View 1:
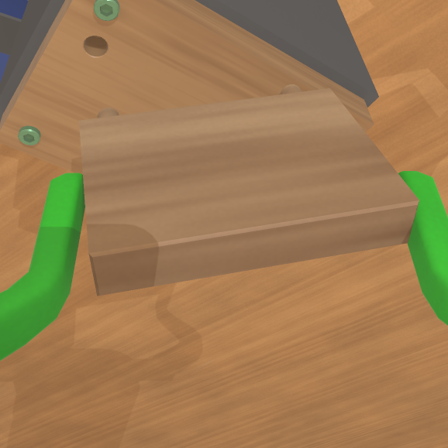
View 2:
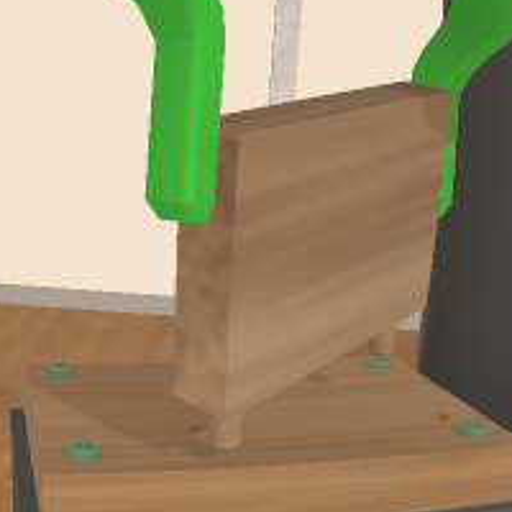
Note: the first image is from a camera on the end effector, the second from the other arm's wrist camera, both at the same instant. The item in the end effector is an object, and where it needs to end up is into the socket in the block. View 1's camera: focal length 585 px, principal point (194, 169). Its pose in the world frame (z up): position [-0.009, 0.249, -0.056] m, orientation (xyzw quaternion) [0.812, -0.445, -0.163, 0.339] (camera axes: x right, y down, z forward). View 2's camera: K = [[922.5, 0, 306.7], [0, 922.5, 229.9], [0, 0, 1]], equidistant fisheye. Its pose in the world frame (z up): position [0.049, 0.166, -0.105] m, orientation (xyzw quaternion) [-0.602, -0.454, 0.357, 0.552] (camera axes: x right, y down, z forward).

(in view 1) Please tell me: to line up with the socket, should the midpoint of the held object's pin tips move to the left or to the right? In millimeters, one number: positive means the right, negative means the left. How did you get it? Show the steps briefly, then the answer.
Leading end at (200, 103), socket at (176, 87)
Gap along the axis ≈ 5.4 mm
Pushed straight in, it lands at (199, 86)
Its miss has a component of 23.1 px to the right
Scale that way ≈ 5.13 px/mm
Offset = 23.1 / 5.13 = 4.5 mm
Final answer: -4.5

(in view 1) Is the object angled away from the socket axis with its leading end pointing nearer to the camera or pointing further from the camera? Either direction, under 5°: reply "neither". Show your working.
Leading end at (200, 103)
30 mm back along its center line: (241, 203)
If it were straight, that would be at (209, 225)
The difference has a component of 16.5 px nearer to the camera
At about 4.42 px/mm, that's 16.5 / 4.42 = 3.7 mm
Its rear end leans asin(3.7 / 30) = 7° that way, so its leading end points further from the camera
Final answer: further

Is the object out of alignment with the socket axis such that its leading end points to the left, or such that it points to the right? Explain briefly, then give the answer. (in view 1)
Leading end at (200, 103)
30 mm back along its center line: (241, 203)
If it were straight, that would be at (209, 225)
The difference has a component of 32.3 px to the right
At about 6.68 px/mm, that's 32.3 / 6.68 = 4.8 mm
Its rear end leans asin(4.8 / 30) = 9° that way, so its leading end points to the left
Final answer: left

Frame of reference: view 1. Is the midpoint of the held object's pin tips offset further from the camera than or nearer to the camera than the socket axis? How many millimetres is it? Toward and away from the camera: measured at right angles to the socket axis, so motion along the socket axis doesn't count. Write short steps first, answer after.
View 1: leading end at (200, 103), socket at (176, 87)
View 2: leading end at (310, 393), socket at (325, 422)
Let g be the gap along the axis, d the offset away from view 1's camera, and s the offset to the right in view 1
s ≈ 4.5 mm
In view 1 it looks 3.0 mm out along the axis: 0.59 g + 0.81 d - 0.03 s = 3.0
In view 2 it looks 3.8 mm out along the axis: 0.94 g + 0.18 d - 0.28 s = 3.8
Solving: g = 5.4 mm, d = -0.1 mm
Final answer: nearer, 0.1 mm

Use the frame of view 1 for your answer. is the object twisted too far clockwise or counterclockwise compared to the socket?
counterclockwise

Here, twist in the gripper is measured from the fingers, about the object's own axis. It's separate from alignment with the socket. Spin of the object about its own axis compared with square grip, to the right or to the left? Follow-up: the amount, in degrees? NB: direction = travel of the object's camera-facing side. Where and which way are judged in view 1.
left, 1°
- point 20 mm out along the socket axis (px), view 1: (178, 157)
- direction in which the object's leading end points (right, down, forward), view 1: [-0.19, -0.58, 0.79]
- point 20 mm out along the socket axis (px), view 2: (336, 284)
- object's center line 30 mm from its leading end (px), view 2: (329, 180)
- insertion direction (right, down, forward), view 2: [-0.07, 0.99, 0.14]
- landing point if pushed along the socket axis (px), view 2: (307, 430)
